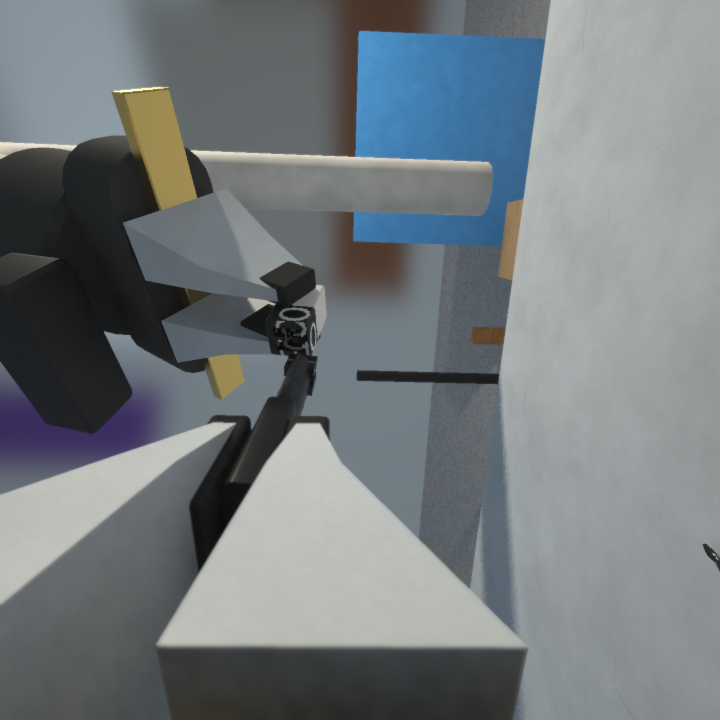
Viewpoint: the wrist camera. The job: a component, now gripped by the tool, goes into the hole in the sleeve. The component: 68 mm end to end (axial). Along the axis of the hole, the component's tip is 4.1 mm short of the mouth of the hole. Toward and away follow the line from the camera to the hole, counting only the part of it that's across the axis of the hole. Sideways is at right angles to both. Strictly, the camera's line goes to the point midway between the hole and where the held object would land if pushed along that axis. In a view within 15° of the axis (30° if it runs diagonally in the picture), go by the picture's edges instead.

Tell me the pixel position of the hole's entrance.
(288, 340)

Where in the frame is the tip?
(303, 367)

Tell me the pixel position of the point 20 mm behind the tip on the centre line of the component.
(293, 393)

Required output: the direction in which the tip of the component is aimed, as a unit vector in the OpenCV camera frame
[-0.01, -0.31, 0.95]

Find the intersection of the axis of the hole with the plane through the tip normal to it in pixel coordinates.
(284, 348)

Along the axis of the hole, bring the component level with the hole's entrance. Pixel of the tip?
(306, 358)

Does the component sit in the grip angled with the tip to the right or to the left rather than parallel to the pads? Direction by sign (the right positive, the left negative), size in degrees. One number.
0.0

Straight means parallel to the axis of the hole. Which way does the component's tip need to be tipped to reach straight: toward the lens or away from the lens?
Toward the lens, by 21.9°.

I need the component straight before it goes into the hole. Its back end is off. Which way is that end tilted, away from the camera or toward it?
Toward the camera.

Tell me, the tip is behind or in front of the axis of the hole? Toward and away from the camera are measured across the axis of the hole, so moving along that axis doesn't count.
behind

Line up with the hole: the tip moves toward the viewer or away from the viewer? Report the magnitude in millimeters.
4.3 mm toward

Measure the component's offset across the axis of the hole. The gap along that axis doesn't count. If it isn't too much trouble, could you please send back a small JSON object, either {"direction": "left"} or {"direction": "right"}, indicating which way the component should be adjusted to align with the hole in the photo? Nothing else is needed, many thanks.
{"direction": "left"}
